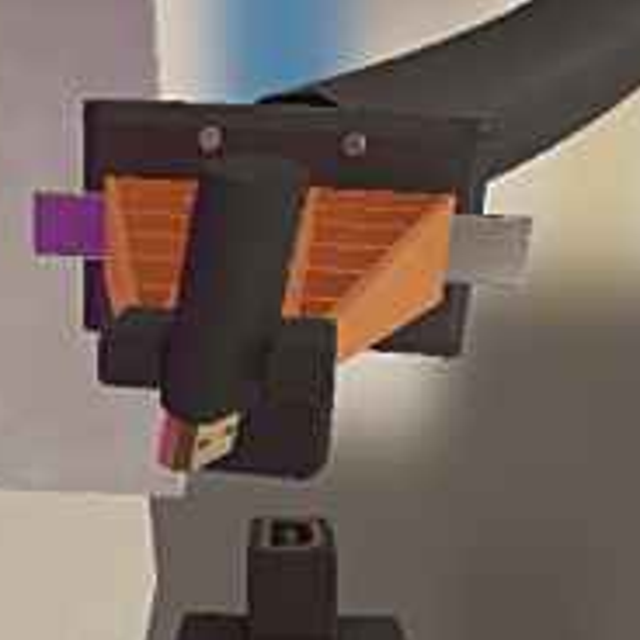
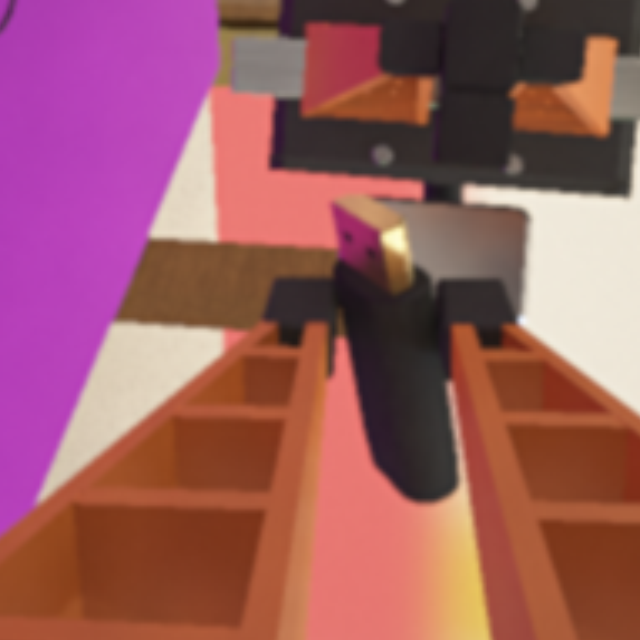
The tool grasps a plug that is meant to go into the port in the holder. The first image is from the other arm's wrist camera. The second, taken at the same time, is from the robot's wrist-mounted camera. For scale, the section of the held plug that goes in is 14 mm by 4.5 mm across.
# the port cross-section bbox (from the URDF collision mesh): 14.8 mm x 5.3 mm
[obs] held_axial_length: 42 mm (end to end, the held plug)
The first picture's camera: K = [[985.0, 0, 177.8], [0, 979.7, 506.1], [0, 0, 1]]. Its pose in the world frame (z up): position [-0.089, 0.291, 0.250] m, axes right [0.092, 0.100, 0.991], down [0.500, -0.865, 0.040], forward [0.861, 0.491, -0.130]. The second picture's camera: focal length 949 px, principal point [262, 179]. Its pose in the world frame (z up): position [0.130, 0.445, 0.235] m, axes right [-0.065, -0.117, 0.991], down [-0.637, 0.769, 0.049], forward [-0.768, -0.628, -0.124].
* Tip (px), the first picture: [198, 455]
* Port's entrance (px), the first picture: [291, 533]
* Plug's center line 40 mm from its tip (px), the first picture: [253, 184]
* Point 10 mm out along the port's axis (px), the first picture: [291, 454]
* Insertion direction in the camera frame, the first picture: [0.02, 0.98, 0.20]
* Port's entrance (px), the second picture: [468, 164]
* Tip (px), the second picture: [369, 209]
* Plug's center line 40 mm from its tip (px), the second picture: [412, 457]
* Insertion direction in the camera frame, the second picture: [0.07, -1.00, -0.04]
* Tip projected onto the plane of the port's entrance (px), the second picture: [373, 159]
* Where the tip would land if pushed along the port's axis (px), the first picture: [199, 498]
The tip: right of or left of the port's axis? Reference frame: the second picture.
Left
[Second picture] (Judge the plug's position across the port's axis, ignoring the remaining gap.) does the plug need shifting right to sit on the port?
yes
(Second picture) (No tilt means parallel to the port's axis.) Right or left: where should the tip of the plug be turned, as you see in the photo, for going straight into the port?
right
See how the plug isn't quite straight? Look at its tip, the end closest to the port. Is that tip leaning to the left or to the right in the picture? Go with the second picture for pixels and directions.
Left
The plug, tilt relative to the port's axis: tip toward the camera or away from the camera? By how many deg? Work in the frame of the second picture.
Toward, 22°
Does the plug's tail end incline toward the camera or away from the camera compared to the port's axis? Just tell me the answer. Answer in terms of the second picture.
Away
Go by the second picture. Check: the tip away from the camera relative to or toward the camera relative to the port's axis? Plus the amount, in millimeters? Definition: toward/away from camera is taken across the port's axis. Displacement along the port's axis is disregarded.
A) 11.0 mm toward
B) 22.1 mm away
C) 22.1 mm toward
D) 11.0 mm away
C
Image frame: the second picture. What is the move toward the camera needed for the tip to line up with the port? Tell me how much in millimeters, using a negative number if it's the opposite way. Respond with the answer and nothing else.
-22.1
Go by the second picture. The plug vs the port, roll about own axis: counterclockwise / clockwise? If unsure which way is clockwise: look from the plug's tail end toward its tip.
Clockwise
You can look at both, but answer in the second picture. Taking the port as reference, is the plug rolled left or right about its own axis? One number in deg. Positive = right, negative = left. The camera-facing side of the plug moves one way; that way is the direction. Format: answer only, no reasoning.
+32
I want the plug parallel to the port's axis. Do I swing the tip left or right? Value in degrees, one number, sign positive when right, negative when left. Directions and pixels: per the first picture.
+11
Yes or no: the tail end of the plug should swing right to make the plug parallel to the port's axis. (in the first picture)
No
